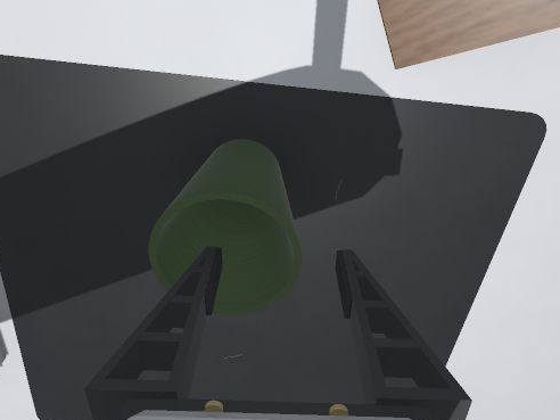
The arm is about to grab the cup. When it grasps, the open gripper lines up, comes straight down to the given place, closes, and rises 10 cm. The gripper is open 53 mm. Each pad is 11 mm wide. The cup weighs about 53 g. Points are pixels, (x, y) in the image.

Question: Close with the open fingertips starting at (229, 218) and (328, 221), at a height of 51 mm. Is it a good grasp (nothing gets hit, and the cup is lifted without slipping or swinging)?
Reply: Yes
